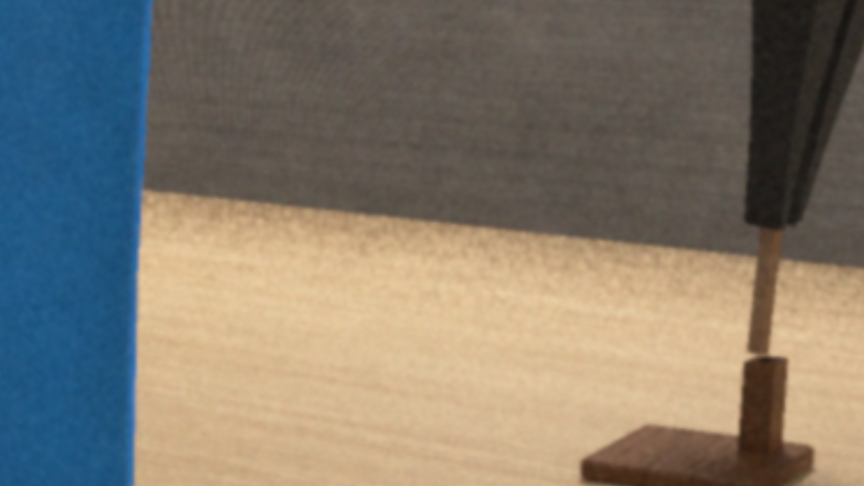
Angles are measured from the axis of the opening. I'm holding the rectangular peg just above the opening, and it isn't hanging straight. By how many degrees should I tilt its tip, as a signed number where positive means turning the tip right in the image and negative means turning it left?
2°
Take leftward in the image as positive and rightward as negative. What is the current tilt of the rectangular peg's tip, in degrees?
2°
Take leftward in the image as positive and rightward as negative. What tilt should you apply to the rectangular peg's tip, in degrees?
-2°
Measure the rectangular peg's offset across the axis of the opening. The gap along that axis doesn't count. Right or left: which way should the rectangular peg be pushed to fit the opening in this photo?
It should be pushed to the right.
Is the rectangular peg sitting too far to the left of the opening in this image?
Yes
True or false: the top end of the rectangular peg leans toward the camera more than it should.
False
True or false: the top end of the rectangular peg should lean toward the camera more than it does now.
True
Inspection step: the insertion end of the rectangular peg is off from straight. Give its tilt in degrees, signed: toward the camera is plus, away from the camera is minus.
7°
